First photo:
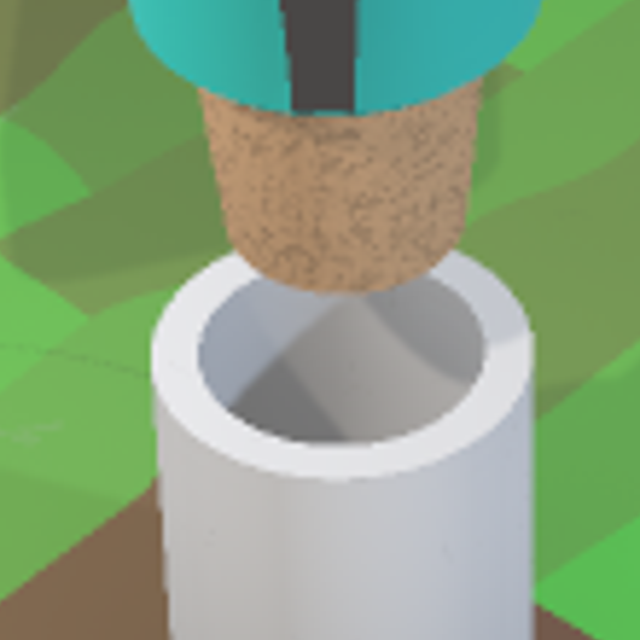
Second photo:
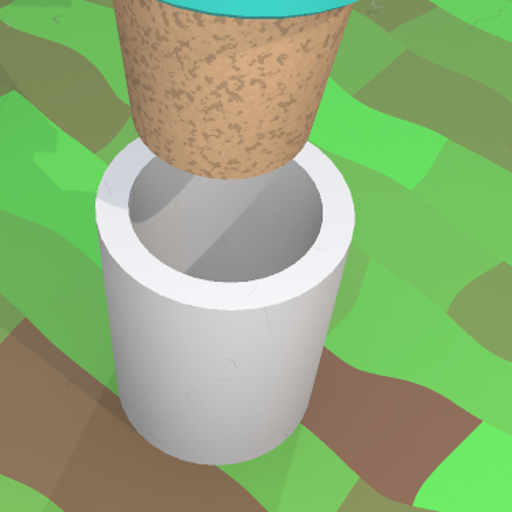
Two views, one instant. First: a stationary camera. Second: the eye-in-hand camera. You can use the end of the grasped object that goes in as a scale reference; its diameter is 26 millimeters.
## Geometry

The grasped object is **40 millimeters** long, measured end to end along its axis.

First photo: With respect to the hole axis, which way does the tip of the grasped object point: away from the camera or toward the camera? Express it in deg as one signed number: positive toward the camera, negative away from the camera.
-1
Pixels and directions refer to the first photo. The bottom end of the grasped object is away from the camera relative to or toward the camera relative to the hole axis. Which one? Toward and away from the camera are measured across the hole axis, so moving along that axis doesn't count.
away
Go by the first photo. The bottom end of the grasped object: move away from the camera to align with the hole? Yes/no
no
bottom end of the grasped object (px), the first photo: [346, 214]
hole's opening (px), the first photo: [341, 349]
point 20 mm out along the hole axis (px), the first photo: [336, 182]
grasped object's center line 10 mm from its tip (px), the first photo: [342, 129]
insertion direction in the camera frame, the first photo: [0.01, 0.73, 0.68]
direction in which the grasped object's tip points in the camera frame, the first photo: [0.02, 0.71, 0.70]
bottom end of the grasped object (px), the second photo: [222, 113]
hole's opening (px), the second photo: [226, 205]
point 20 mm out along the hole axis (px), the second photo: [234, 86]
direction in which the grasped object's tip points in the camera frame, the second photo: [-0.09, 0.50, 0.86]
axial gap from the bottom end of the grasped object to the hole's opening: 15.3 mm
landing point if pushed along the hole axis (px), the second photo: [217, 201]
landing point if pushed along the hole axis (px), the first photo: [349, 341]
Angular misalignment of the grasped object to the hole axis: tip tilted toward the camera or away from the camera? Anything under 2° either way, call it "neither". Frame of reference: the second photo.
neither
